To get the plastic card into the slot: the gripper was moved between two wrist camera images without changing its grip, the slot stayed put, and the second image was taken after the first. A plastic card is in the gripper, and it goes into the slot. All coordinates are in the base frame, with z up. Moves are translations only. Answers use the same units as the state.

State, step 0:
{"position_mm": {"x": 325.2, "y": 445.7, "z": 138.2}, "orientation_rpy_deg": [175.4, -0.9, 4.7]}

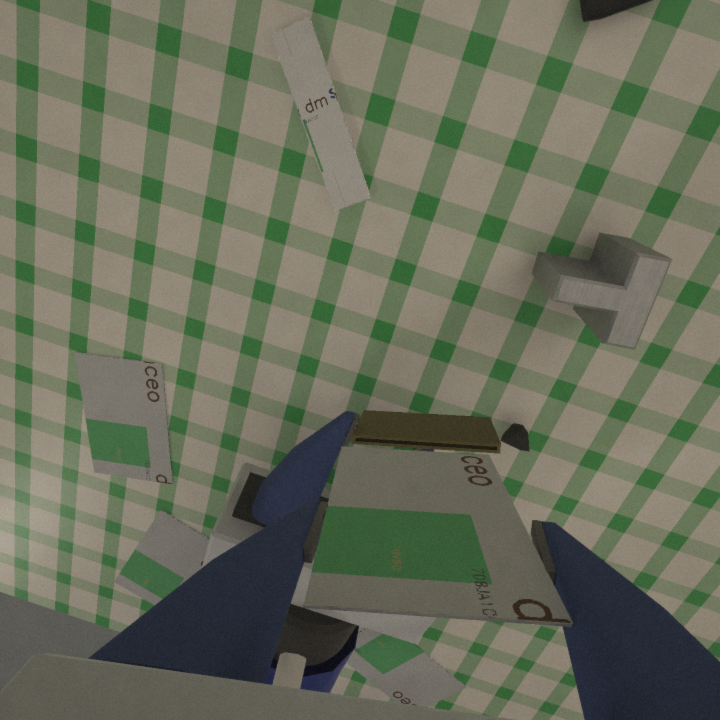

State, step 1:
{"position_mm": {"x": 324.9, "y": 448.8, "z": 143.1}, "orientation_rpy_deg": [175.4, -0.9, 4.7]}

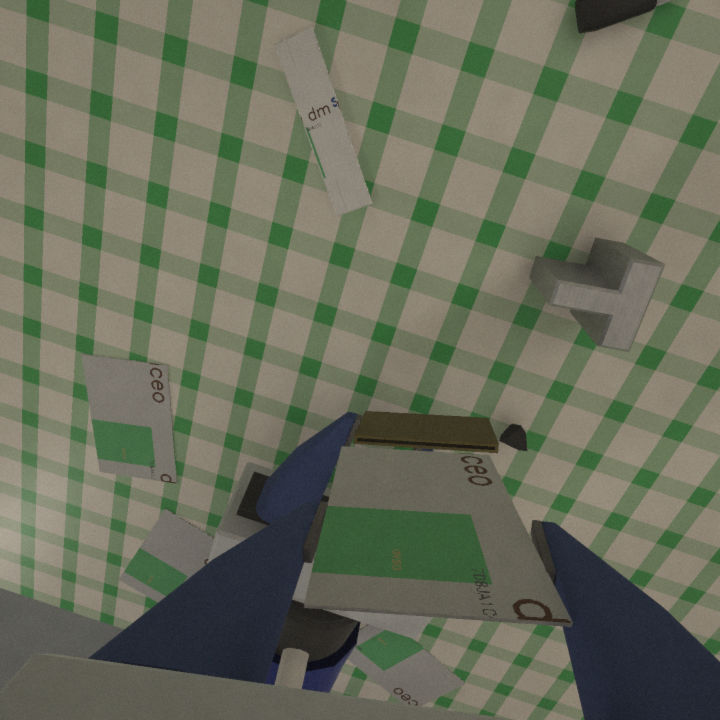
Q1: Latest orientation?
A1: [175.4, -0.9, 4.7]
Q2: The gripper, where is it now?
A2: {"x": 324.9, "y": 448.8, "z": 143.1}
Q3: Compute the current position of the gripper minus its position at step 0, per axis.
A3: {"x": -0.3, "y": 3.1, "z": 4.9}
